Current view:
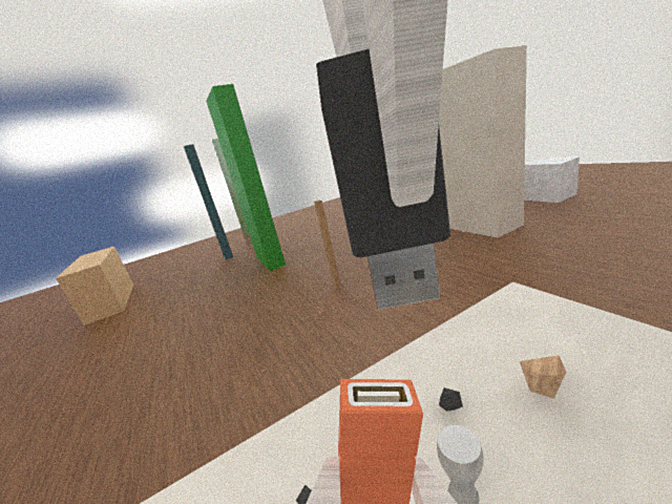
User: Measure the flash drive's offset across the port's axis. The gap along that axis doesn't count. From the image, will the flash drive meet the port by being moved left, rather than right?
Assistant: Yes

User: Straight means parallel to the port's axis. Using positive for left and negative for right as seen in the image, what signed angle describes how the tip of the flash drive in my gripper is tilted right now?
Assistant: -14°

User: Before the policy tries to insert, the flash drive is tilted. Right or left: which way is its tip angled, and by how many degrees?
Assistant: Right, 14 degrees

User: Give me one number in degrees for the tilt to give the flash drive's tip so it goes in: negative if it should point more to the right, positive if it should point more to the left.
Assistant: +14°

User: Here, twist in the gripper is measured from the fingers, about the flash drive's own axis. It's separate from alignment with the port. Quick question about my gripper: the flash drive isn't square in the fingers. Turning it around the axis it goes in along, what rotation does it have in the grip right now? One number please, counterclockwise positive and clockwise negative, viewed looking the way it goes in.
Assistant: -8°

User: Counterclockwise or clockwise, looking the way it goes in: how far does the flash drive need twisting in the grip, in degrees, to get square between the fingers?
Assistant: counterclockwise, 8 degrees

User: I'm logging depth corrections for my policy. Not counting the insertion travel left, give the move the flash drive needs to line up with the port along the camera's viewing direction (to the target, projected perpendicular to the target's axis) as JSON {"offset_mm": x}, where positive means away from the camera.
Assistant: {"offset_mm": 1}

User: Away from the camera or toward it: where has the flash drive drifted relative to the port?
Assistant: Toward it
